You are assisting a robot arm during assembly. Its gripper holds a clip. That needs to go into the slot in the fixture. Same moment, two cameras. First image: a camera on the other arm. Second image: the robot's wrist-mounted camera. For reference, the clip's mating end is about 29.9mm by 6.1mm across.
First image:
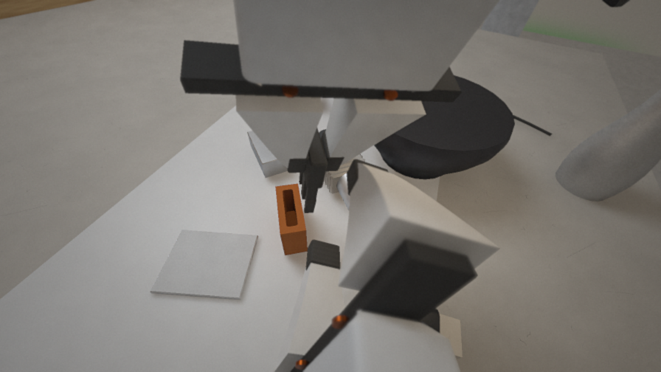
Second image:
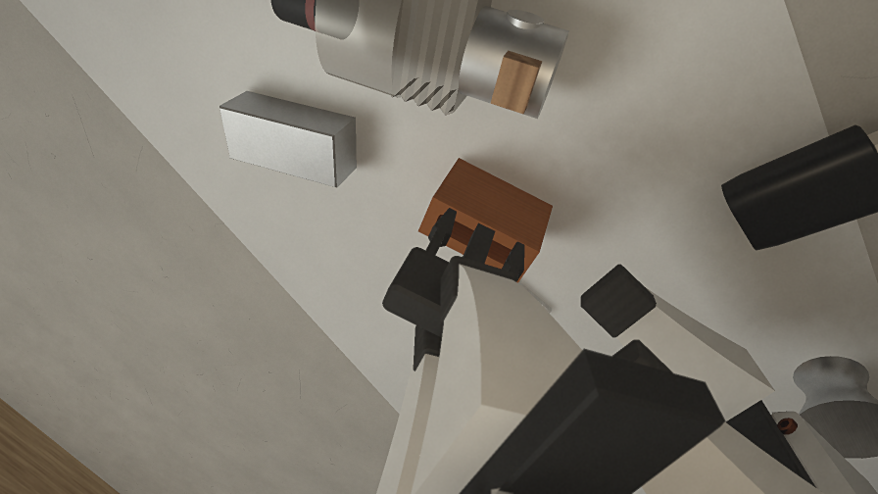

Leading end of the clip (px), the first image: (306, 196)
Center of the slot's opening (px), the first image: (289, 206)
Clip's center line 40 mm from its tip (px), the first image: (312, 151)
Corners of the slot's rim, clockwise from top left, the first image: (282, 190), (292, 188), (298, 225), (286, 227)
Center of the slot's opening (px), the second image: (476, 241)
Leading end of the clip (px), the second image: (483, 233)
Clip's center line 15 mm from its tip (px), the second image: (473, 258)
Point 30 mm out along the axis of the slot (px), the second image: (450, 298)
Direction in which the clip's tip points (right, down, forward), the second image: [0.26, -0.51, 0.82]
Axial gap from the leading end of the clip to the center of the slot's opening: 9.2 mm
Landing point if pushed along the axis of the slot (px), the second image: (490, 218)
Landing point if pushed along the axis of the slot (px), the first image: (306, 204)

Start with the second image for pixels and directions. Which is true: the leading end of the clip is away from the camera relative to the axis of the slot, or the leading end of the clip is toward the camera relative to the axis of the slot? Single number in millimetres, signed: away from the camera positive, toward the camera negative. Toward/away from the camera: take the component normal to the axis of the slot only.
-11.5

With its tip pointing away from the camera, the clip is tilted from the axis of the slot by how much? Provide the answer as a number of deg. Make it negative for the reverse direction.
7

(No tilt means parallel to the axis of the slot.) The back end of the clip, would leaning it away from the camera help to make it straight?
Yes

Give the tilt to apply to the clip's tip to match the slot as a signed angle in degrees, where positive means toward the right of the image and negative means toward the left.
+2°

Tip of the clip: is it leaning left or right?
Left.

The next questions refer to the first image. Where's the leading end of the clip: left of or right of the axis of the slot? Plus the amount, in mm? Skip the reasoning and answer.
Right, 11.5 mm

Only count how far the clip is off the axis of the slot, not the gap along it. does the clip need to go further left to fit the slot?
yes
